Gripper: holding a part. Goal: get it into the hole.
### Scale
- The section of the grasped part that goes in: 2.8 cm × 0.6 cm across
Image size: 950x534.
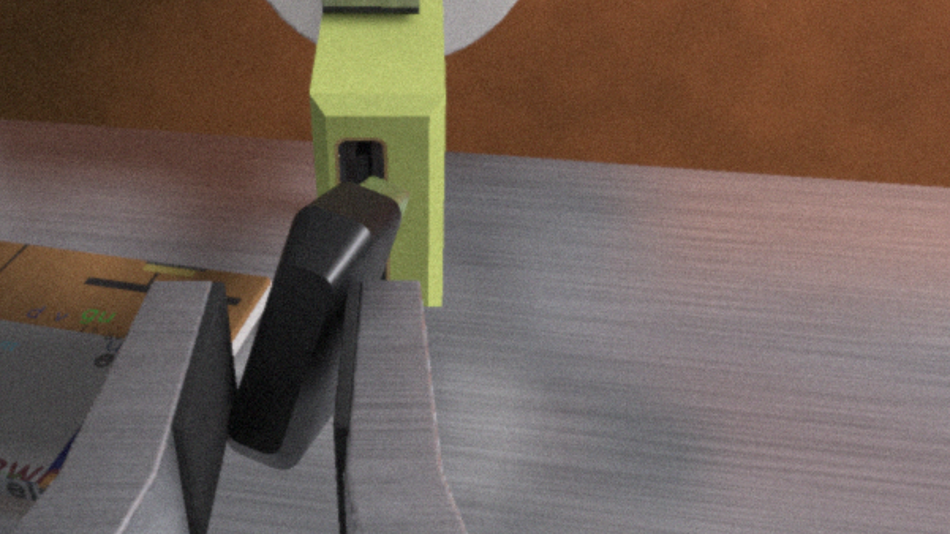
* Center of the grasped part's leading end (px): (357, 278)
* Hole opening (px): (363, 217)
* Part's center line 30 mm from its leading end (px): (282, 356)
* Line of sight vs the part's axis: 22°
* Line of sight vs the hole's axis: 39°
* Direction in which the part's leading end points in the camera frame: [0.16, -0.21, 0.96]
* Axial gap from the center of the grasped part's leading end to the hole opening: 2.4 cm
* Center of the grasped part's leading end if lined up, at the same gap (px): (355, 324)
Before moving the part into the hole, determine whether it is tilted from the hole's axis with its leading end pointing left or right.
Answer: Right
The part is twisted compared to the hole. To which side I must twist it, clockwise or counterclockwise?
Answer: Counterclockwise
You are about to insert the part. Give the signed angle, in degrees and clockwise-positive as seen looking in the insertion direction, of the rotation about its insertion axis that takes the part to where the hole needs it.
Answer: -16°
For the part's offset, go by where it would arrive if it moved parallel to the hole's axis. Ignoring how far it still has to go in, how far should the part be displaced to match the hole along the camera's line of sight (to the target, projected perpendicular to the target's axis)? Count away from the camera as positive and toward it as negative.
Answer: +8 mm
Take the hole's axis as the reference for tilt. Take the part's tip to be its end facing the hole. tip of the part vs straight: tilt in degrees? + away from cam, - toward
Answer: +24°
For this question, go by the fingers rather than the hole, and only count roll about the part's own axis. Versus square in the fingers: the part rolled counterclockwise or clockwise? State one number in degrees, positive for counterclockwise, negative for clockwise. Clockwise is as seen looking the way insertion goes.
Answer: -19
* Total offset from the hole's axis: 0.8 cm
